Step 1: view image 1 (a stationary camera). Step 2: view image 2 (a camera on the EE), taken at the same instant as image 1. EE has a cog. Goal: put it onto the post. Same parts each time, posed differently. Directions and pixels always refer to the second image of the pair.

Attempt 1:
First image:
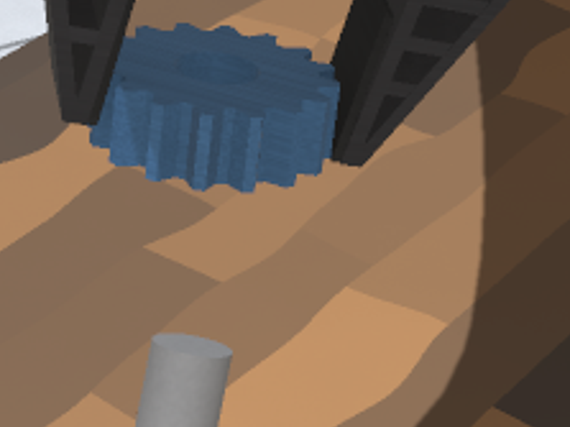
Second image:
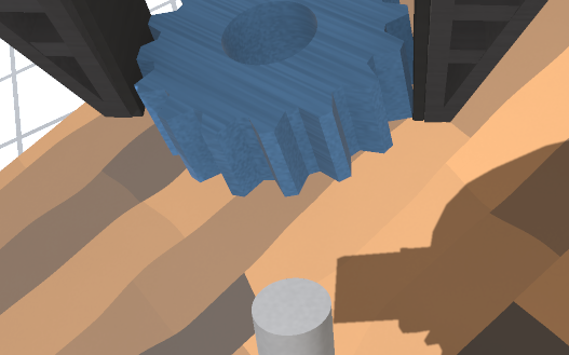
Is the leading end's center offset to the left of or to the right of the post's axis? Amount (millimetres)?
Right, 2.6 mm

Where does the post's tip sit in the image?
(291, 305)

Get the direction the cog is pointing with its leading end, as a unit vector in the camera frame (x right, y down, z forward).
[0.12, 0.61, 0.78]

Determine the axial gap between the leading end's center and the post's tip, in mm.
23.3 mm

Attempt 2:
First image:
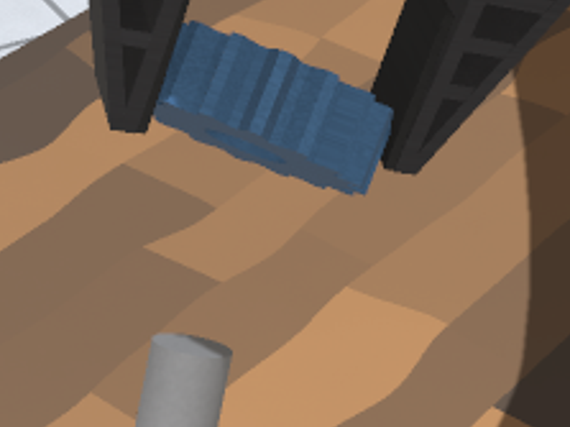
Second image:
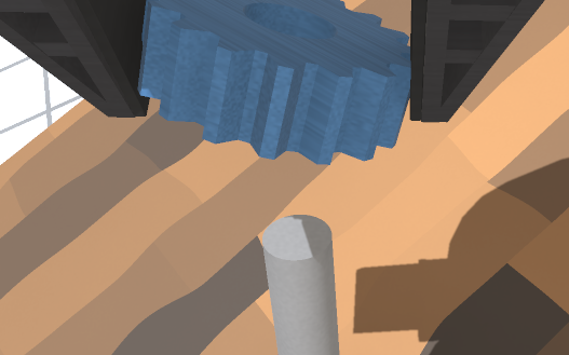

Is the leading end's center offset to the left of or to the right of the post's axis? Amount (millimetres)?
Left, 1.1 mm

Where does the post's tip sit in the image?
(297, 236)

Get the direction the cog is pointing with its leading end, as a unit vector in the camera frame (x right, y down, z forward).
[-0.28, 0.85, 0.45]

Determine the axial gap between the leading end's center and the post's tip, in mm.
25.8 mm

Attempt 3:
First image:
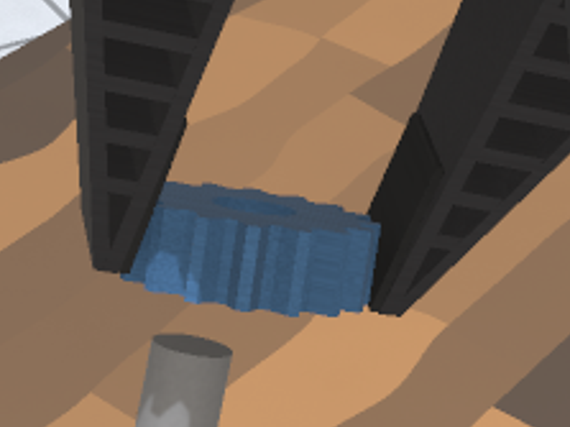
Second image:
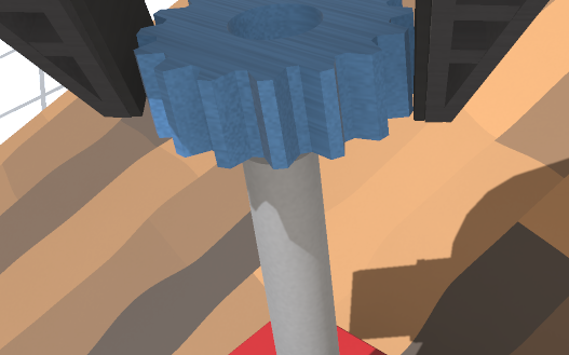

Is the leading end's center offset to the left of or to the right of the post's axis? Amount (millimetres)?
Right, 1.9 mm

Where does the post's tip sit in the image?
(278, 143)

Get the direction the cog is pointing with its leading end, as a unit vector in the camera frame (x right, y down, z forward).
[0.05, 0.82, 0.57]

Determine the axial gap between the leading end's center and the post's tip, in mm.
9.1 mm

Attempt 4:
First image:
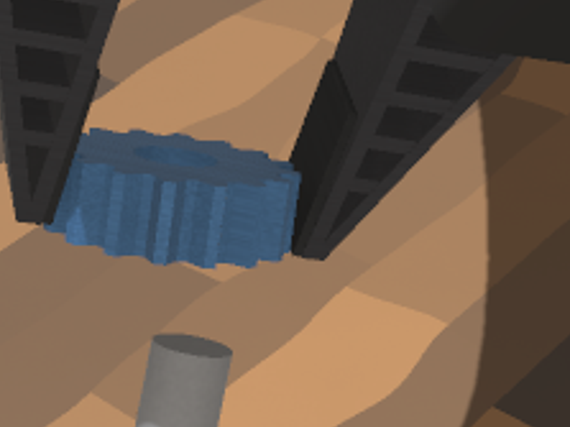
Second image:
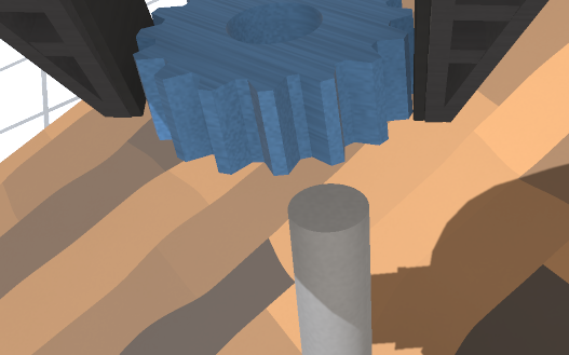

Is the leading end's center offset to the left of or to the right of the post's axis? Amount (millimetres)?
Left, 3.9 mm

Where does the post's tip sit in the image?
(328, 207)

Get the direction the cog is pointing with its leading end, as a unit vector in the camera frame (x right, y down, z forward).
[0.04, 0.79, 0.62]

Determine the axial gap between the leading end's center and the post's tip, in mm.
12.2 mm

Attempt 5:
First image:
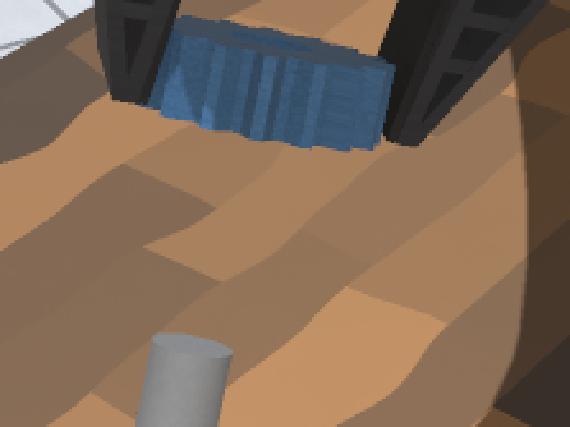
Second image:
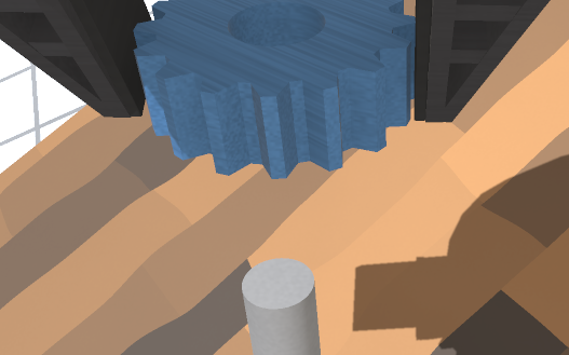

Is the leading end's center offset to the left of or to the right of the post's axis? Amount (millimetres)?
Right, 3.5 mm

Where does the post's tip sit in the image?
(278, 282)

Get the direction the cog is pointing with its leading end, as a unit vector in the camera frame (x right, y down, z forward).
[-0.02, 0.77, 0.64]

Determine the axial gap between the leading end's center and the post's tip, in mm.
28.0 mm
